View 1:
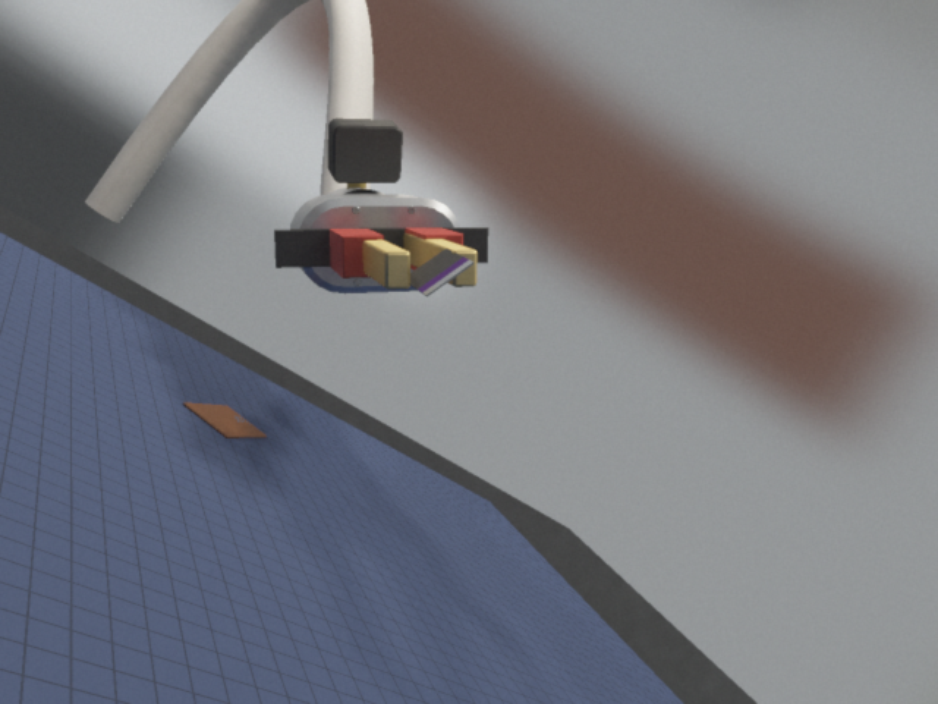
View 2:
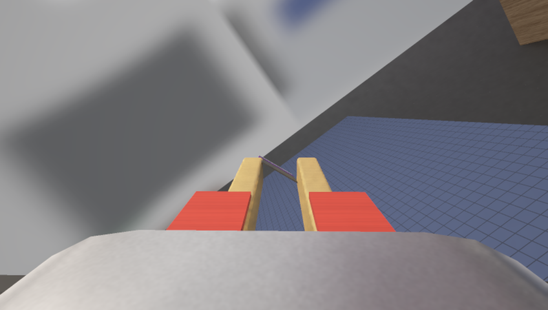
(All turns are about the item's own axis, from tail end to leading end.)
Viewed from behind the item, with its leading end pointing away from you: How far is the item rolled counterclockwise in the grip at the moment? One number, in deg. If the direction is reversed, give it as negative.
-31
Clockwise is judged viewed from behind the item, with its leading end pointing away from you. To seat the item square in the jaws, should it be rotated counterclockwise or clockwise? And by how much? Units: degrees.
31° counterclockwise
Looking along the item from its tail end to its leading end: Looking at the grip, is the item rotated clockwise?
yes
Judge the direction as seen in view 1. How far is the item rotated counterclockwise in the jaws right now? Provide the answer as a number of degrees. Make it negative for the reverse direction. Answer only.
+31
